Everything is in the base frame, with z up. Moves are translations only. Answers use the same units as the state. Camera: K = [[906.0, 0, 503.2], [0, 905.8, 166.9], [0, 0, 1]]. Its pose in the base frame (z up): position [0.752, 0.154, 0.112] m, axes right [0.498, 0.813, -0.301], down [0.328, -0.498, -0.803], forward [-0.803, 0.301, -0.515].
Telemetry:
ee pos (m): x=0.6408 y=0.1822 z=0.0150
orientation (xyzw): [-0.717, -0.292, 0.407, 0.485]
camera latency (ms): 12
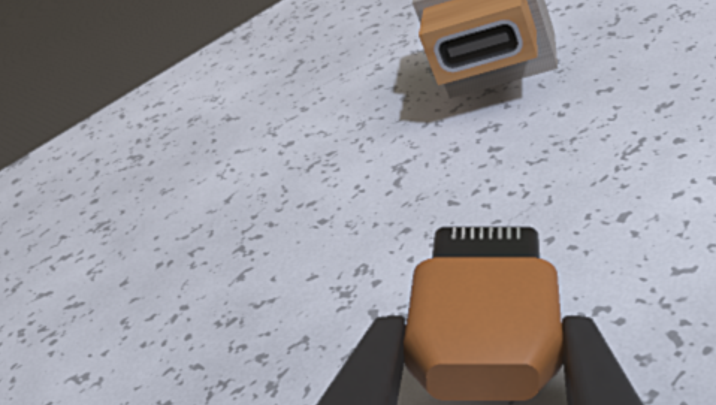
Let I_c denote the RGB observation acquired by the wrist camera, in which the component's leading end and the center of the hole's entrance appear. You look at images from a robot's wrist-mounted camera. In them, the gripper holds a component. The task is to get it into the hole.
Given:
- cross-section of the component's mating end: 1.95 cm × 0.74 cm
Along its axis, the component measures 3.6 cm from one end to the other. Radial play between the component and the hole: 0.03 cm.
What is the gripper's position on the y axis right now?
0.1822 m

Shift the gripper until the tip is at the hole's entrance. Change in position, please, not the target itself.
x=-0.0641 y=0.0375 z=0.0059
